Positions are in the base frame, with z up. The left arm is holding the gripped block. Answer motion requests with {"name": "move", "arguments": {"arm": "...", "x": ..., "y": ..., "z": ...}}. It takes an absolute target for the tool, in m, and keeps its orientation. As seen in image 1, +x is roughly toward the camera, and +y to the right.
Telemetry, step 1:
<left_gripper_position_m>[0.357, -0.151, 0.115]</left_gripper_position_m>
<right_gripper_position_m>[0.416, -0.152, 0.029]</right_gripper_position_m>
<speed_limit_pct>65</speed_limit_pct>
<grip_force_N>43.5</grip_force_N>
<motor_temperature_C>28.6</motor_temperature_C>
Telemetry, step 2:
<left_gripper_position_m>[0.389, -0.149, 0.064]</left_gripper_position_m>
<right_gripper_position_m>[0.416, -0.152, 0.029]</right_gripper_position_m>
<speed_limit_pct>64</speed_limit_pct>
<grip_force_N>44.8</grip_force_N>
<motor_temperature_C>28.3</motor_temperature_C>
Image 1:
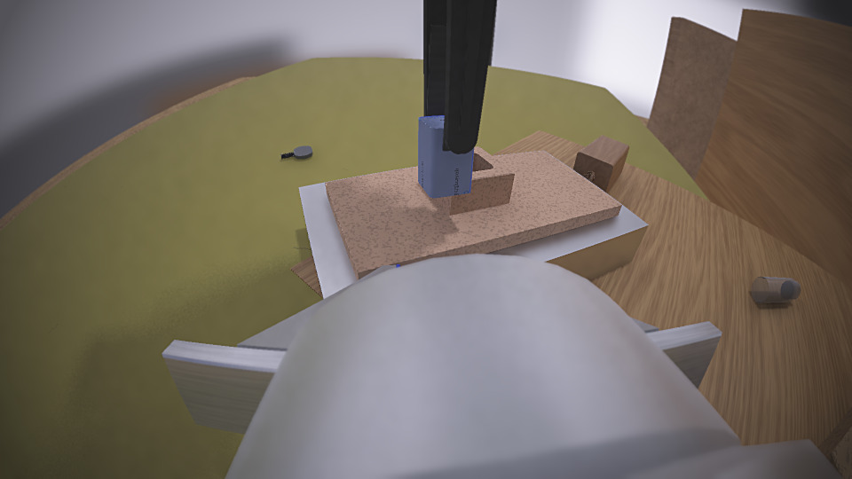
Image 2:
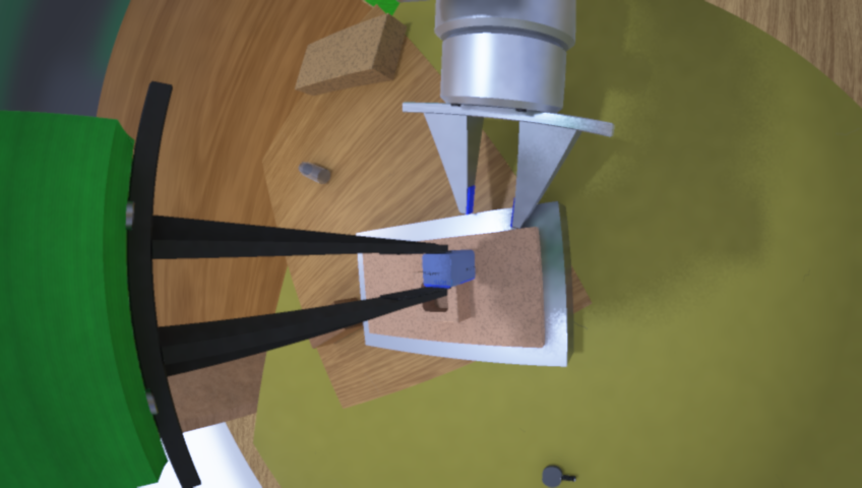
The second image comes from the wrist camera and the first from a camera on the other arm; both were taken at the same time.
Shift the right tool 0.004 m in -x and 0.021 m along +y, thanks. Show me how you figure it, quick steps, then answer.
Now at [0.416, -0.152, 0.029]
Move by [-0.004, 0.021, 0.000]
x: 0.416 - 0.004 = 0.412
y: -0.152 + 0.021 = -0.131
z: 0.029 + 0.000 = 0.029
So: {"name": "move", "arguments": {"arm": "right", "x": 0.412, "y": -0.131, "z": 0.029}}

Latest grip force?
44.8 N

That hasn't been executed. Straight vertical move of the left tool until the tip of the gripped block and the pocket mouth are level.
{"name": "move", "arguments": {"arm": "left", "x": 0.389, "y": -0.149, "z": 0.063}}
